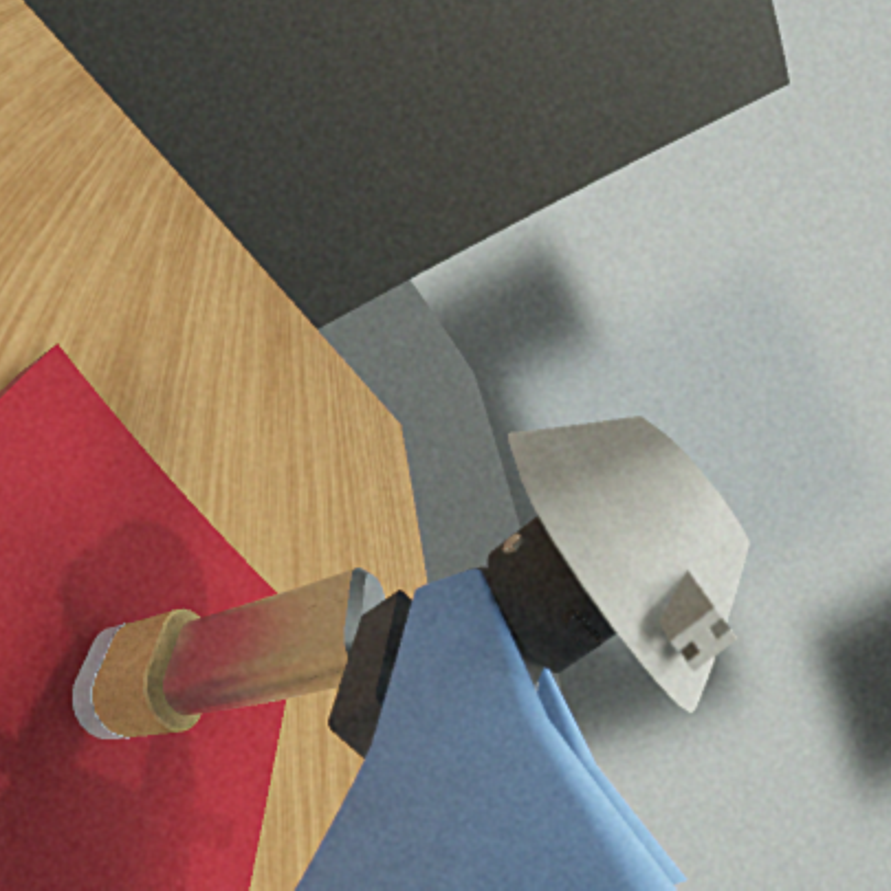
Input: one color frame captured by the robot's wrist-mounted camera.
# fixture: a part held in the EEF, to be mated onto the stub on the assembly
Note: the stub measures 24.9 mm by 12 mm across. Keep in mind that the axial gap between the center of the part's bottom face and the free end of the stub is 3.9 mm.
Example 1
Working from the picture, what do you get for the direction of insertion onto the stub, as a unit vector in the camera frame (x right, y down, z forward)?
[-0.84, 0.43, 0.33]

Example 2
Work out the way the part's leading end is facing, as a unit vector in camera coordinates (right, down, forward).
[-0.72, 0.65, 0.23]

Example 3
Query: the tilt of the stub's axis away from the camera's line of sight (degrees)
64.7 degrees

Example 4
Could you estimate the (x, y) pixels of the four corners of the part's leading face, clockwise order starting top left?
[361, 612], [427, 677], [411, 800], [324, 726]

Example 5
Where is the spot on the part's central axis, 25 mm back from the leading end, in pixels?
[510, 619]

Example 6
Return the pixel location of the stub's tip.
[373, 618]

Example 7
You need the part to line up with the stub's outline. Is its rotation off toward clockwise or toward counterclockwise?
It's off toward clockwise.

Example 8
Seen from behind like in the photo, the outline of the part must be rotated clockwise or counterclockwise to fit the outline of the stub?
counterclockwise

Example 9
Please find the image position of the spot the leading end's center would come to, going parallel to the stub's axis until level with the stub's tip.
[363, 704]

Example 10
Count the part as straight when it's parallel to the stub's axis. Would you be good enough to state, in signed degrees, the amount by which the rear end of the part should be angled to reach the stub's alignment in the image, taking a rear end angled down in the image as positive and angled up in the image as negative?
+15.3°

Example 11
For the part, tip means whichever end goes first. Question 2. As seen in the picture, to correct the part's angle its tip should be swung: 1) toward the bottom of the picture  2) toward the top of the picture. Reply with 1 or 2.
2

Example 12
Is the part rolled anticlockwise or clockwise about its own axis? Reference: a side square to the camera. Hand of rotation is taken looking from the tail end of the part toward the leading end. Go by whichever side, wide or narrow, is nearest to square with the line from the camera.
anticlockwise

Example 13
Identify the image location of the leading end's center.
[384, 699]

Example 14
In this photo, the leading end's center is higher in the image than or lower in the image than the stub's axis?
lower

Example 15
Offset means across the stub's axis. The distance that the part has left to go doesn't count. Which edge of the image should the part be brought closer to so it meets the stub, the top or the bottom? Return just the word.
top

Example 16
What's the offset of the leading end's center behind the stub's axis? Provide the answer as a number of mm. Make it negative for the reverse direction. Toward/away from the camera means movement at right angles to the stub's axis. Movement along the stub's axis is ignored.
-13

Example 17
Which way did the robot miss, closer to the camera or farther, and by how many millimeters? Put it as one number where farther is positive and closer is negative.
-13 mm

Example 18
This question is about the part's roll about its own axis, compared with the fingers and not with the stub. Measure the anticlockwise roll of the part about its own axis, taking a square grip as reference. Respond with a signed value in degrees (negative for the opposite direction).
-31.5

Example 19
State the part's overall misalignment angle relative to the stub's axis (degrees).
15.6 degrees
